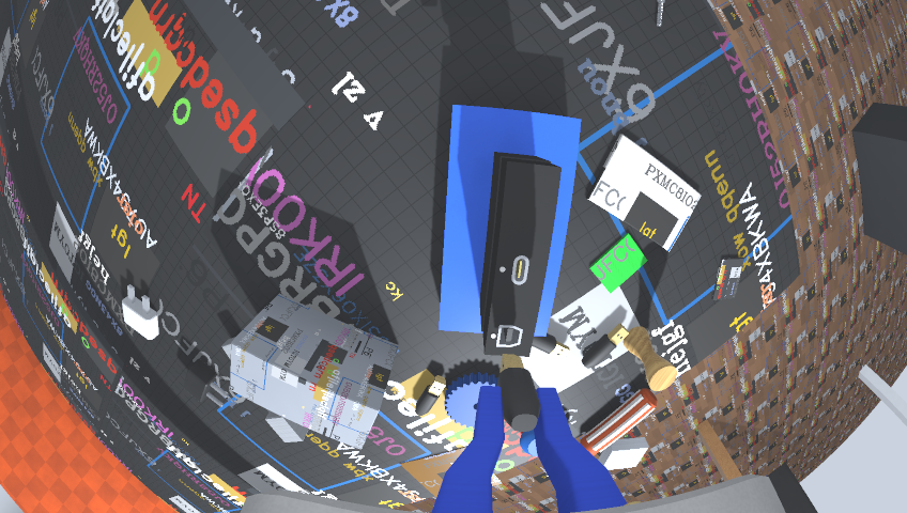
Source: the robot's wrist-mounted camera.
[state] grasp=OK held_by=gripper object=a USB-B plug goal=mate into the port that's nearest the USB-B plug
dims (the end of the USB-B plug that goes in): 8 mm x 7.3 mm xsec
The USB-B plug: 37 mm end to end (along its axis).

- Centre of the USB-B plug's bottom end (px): (510, 362)
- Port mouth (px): (509, 336)
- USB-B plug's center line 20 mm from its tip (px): (517, 391)
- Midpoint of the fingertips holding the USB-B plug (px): (516, 398)
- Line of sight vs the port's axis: 34°
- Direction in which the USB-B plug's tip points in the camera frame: [0.04, -0.22, 0.98]
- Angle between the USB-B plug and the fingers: 14°
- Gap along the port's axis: 0.0088 m
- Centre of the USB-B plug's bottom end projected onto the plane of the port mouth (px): (508, 349)

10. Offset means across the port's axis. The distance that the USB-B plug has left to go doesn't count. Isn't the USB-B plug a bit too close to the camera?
No

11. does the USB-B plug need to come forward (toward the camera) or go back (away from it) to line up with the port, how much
forward, 6.3 mm

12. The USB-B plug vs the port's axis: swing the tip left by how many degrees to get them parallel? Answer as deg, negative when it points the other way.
-2

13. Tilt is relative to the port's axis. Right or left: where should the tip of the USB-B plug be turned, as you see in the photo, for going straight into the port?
right

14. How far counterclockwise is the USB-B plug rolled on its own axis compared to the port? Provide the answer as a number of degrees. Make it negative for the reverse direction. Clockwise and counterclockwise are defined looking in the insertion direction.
0

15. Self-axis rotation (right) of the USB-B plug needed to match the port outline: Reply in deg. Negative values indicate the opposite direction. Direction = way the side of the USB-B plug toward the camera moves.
0

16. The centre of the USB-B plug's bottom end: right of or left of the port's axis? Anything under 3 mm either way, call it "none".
none

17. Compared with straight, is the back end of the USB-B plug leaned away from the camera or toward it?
Toward the camera
